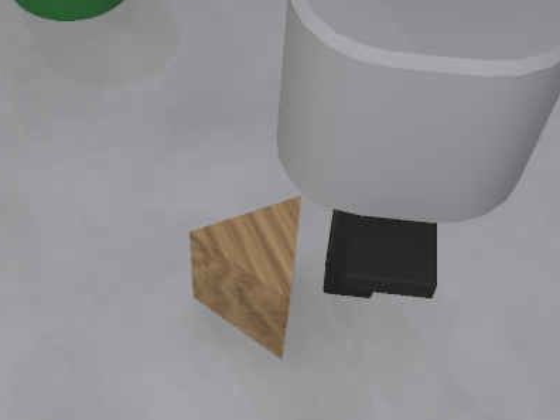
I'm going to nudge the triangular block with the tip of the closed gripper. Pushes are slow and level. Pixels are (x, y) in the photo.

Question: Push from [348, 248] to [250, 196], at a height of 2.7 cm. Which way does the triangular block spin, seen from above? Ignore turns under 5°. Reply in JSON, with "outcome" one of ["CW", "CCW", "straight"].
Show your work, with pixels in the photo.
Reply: In the photo, it goes mostly left.
The center of mass is at [257, 275]. Projected to the push's height, it's at [258, 263].
The push's line passes above the center of mass.
Pushing left, above the center of mass, turns it counterclockwise.
Answer: {"outcome": "CCW"}
